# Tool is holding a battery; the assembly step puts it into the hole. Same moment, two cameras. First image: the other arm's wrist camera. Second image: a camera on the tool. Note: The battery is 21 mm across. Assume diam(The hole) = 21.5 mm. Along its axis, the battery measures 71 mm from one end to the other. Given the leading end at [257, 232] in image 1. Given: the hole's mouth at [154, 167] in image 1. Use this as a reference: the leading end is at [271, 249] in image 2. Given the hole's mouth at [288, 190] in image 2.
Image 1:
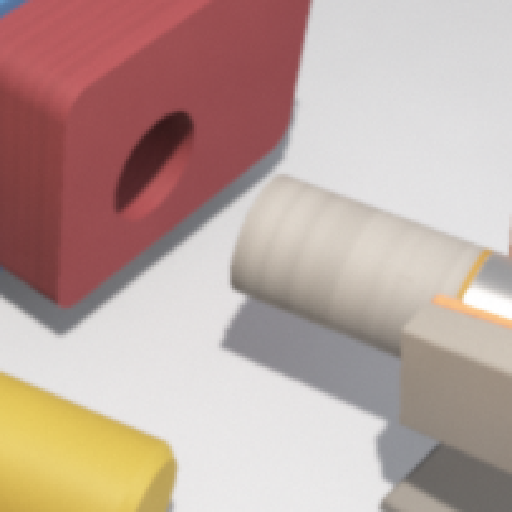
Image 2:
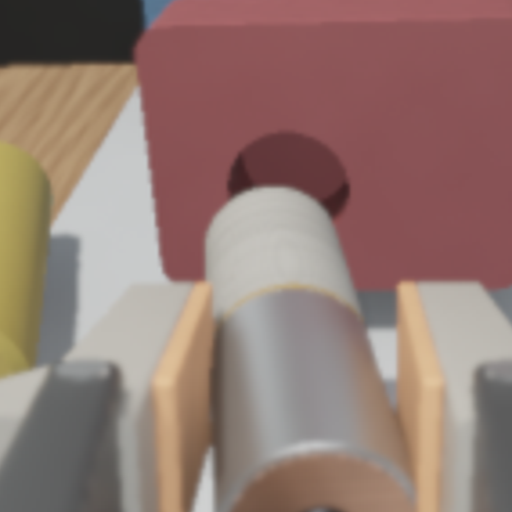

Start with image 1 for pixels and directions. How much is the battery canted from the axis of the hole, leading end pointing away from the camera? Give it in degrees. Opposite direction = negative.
-6

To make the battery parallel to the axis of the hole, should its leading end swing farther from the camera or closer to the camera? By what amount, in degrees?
farther, 6°

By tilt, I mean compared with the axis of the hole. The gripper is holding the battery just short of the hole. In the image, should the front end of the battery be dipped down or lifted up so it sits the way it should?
up

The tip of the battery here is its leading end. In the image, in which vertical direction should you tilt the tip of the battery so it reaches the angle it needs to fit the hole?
Up

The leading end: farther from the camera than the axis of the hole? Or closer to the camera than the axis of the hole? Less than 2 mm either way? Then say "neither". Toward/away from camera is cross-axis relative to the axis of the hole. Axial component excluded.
neither

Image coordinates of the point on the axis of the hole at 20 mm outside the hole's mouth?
[248, 220]

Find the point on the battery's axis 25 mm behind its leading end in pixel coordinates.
[401, 287]

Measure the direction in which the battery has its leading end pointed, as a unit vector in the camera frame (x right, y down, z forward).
[-0.80, -0.38, 0.47]

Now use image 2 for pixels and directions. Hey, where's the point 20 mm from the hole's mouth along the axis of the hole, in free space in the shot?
[276, 238]

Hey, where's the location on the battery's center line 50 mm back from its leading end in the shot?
[301, 423]

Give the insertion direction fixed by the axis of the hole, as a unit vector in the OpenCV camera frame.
[0.08, -0.48, 0.87]

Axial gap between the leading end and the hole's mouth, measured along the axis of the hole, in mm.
22.3 mm

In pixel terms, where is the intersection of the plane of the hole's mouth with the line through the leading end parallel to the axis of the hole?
[285, 194]

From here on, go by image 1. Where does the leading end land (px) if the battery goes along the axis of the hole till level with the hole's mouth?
[152, 171]
